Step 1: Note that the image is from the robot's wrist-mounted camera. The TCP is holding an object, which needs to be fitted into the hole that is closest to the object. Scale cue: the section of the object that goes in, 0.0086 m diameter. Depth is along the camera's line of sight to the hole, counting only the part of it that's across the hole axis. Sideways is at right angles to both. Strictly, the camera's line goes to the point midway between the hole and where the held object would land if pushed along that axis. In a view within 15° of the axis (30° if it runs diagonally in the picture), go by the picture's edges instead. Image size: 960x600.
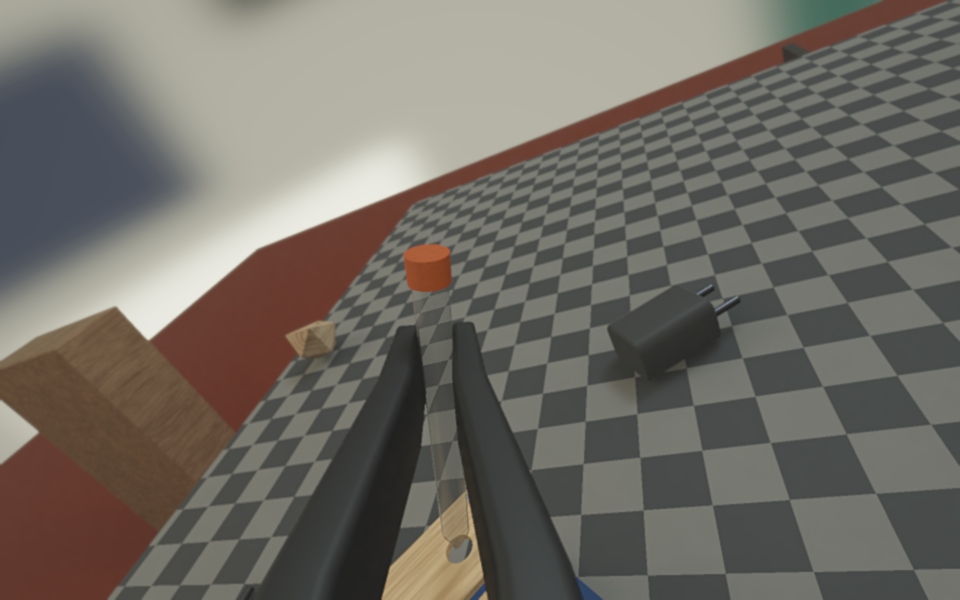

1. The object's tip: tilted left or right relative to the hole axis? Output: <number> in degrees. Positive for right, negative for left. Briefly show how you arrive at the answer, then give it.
Tip at [457, 545]
50 mm back along its center line: [444, 425]
If it were straight, that would be at [377, 440]
The difference has a component of 61.6 px right
At about 3.82 px/mm, that's 61.6 / 3.82 = 16.1 mm
Its upper end leans asin(16.1 / 50) = 19° that way, so its tip points left
Final answer: -19

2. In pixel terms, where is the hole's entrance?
[459, 548]

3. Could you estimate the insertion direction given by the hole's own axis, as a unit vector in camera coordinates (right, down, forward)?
[0.41, 0.79, 0.44]

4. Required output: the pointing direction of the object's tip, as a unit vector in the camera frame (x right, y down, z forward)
[0.05, 0.88, 0.46]

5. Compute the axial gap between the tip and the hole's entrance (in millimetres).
2.3 mm

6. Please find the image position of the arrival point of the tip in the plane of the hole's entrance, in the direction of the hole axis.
[460, 549]
